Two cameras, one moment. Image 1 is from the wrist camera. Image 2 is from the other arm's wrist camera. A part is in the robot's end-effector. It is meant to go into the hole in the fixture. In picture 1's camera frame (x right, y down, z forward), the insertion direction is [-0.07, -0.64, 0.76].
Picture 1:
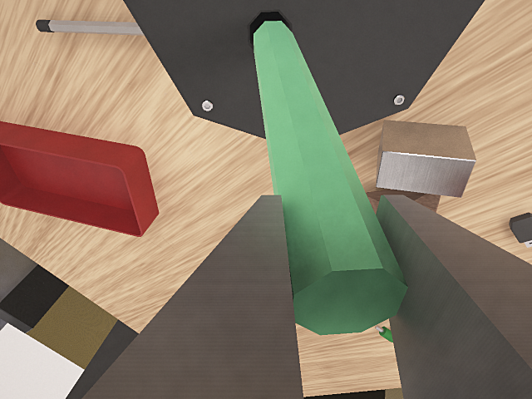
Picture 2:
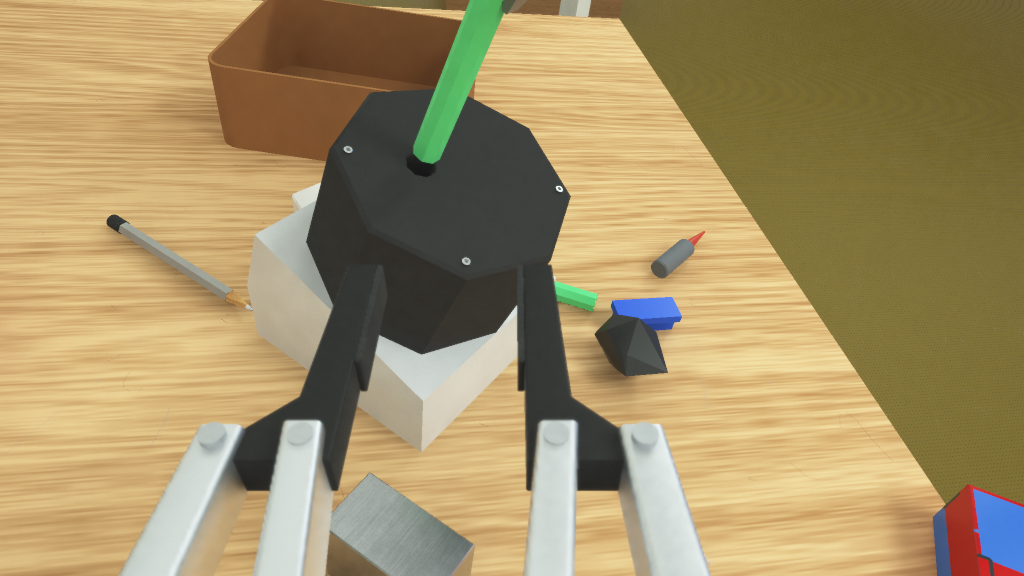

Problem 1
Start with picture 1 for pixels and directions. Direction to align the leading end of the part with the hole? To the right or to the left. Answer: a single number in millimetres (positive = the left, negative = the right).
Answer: 0.3
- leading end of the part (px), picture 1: (273, 42)
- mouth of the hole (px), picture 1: (269, 34)
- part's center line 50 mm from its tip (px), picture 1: (294, 116)
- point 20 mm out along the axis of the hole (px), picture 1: (275, 54)
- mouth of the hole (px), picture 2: (421, 164)
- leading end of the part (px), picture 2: (426, 152)
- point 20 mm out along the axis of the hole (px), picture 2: (433, 133)
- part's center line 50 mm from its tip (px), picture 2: (462, 66)
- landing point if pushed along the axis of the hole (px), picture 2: (421, 164)
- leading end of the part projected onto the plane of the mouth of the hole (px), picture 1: (270, 34)
